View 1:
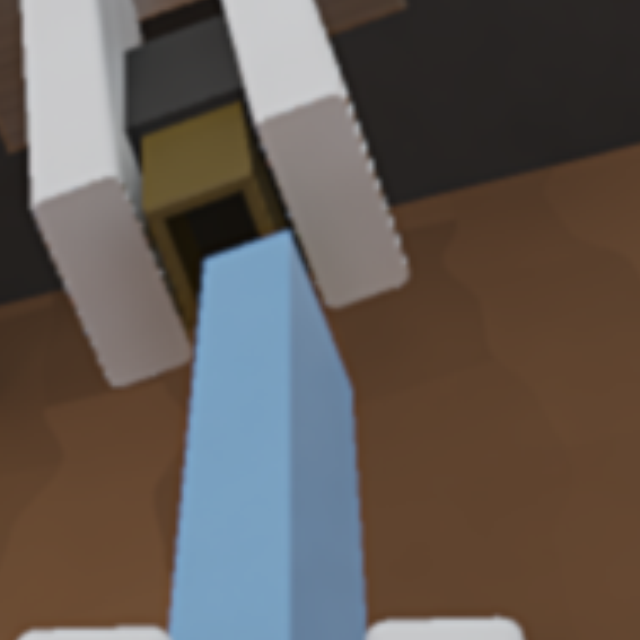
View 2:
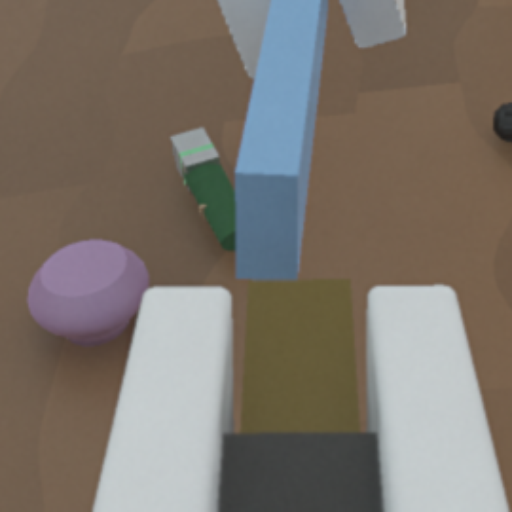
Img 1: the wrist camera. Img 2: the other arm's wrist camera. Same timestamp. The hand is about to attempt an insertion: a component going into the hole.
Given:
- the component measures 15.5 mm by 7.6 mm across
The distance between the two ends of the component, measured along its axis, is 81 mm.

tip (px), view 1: [278, 324]
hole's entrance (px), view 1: [231, 278]
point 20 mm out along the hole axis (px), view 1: [241, 355]
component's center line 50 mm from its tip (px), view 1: [275, 611]
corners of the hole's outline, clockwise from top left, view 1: [162, 218], [242, 189], [299, 337], [221, 365]
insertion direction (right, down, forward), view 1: [-0.08, -0.25, 0.97]
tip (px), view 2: [266, 227]
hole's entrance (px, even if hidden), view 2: [299, 347]
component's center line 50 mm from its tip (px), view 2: [295, 44]
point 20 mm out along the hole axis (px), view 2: [299, 240]
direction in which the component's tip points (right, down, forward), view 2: [-0.07, 0.39, -0.92]
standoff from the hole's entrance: 20.3 mm
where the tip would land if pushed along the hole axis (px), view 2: [263, 335]
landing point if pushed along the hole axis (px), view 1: [265, 248]
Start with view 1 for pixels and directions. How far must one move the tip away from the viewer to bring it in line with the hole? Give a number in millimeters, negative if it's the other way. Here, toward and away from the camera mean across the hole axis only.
2.4
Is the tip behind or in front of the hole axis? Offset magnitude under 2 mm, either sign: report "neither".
in front
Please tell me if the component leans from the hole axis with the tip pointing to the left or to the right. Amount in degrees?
right, 4.0 degrees
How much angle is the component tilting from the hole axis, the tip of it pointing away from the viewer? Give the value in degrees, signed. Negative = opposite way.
-0.9
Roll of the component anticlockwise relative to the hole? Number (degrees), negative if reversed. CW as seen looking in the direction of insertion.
0.8
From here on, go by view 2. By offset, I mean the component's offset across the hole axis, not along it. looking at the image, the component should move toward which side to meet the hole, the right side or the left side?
the right side
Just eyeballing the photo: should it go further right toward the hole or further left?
It should go further right.
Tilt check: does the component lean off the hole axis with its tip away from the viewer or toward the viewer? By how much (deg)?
0.0 degrees
